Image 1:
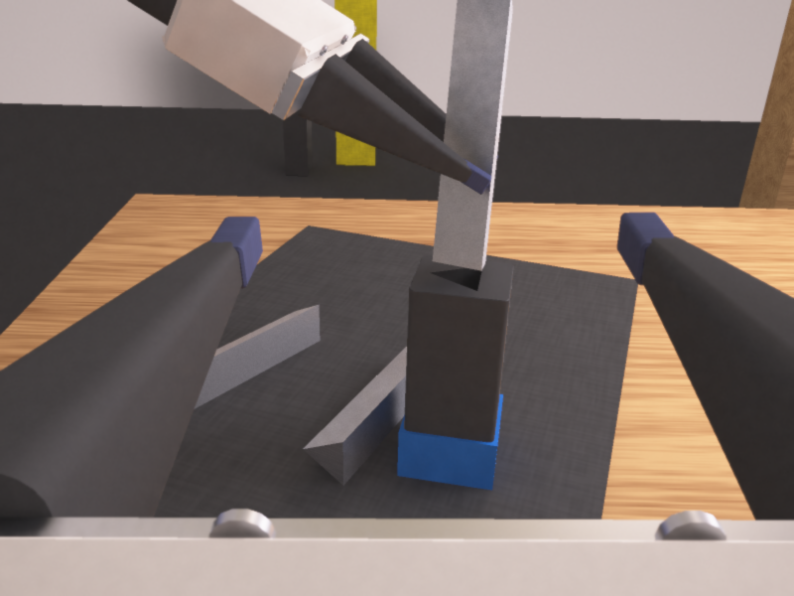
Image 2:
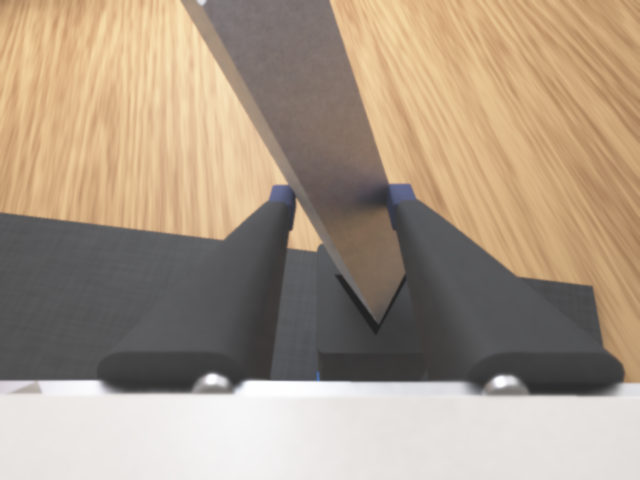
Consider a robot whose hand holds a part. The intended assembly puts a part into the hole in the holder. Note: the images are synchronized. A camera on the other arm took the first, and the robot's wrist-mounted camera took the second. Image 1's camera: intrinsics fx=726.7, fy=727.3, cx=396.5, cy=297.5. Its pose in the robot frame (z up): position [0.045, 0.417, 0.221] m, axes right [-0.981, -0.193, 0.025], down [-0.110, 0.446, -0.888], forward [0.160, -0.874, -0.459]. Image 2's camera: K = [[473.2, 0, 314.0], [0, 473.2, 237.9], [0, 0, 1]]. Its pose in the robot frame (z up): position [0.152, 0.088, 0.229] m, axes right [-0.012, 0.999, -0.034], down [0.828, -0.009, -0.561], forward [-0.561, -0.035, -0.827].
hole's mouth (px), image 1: x=463, y=276
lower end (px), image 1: x=466, y=265
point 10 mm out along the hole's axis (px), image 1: x=464, y=257
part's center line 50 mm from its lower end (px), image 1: x=477, y=157
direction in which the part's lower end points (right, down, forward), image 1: [-0.08, 0.98, 0.18]
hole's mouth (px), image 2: x=373, y=293
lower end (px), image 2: x=376, y=282
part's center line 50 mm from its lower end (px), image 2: x=335, y=198
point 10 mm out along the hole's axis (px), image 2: x=375, y=280
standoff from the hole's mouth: 6.4 mm
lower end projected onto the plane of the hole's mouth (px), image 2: x=374, y=291
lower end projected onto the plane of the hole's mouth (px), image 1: x=465, y=277

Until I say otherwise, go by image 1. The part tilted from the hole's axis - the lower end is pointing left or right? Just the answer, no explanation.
left

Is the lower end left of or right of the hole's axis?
right

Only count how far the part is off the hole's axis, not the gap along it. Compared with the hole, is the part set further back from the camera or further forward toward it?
Further forward

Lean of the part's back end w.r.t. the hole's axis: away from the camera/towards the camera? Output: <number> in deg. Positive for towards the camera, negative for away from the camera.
-17.0
